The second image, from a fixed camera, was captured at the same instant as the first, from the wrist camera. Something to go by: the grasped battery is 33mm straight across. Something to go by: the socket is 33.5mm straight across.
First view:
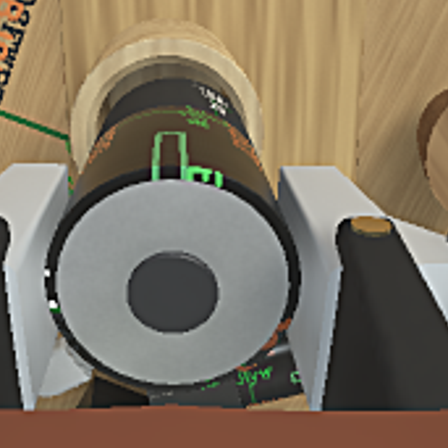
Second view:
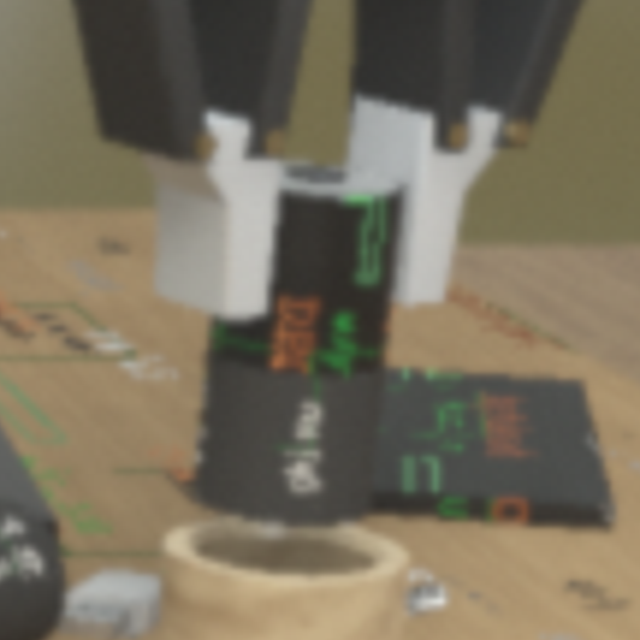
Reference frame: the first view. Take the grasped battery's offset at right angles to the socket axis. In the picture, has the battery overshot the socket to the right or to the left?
It has overshot to the right.

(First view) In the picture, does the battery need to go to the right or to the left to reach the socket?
It needs to go to the left.

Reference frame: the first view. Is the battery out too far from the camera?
Yes

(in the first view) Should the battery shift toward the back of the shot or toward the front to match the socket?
Toward the front
